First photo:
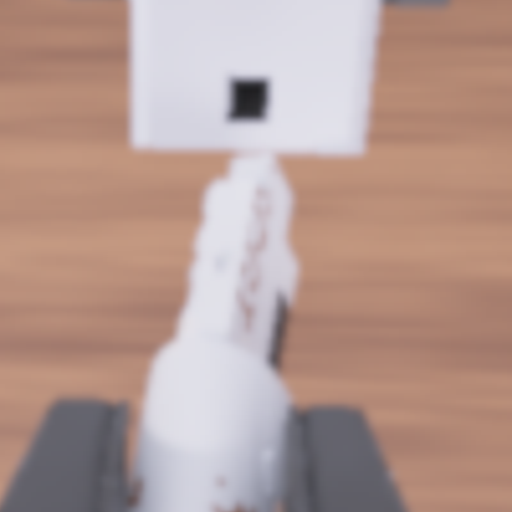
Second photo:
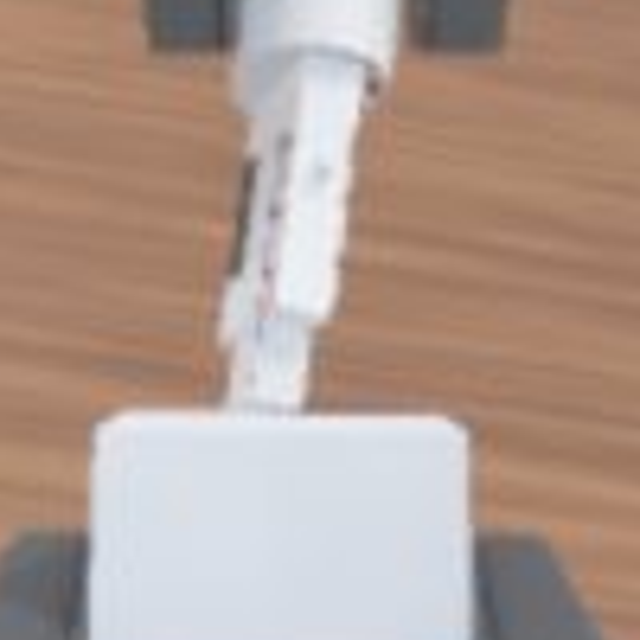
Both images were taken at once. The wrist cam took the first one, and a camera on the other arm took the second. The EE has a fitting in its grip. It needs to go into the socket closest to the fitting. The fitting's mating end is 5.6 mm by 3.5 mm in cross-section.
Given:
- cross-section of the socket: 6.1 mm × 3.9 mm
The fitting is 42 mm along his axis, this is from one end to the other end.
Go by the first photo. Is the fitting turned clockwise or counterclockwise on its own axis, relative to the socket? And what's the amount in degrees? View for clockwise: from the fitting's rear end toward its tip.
Can't tell exactly from this view: somewhere between 15° counterclockwise and 43° counterclockwise. A closer look or another angle would help.
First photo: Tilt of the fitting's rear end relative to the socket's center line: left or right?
left
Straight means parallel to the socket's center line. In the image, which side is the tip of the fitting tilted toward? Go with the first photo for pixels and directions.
Right
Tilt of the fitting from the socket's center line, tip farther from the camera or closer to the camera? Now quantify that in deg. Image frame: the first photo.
farther, 1°
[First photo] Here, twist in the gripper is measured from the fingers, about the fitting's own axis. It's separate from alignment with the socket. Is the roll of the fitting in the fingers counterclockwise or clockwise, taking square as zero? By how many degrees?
Can't tell exactly from this view: somewhere between 4° counterclockwise and 32° counterclockwise. I'd look again from closer, or from another side.
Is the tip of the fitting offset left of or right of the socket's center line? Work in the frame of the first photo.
right
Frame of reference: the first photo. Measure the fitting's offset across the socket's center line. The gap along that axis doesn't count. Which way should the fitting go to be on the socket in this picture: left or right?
left
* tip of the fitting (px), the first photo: (263, 176)
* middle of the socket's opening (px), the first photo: (248, 99)
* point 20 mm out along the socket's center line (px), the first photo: (245, 272)
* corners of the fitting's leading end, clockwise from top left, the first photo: (234, 157), (272, 152), (291, 196), (254, 200)
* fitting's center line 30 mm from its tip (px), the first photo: (212, 454)
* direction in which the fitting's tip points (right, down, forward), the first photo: [0.15, -0.73, 0.66]
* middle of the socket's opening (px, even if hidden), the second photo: (282, 523)
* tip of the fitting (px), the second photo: (262, 413)
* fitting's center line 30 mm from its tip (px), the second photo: (317, 17)
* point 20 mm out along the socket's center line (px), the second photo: (284, 245)
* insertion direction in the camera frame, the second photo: [-0.02, 0.94, -0.34]
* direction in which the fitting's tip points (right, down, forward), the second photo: [-0.14, 0.94, -0.32]
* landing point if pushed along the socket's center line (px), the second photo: (261, 528)
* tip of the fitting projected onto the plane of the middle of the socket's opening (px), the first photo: (264, 109)
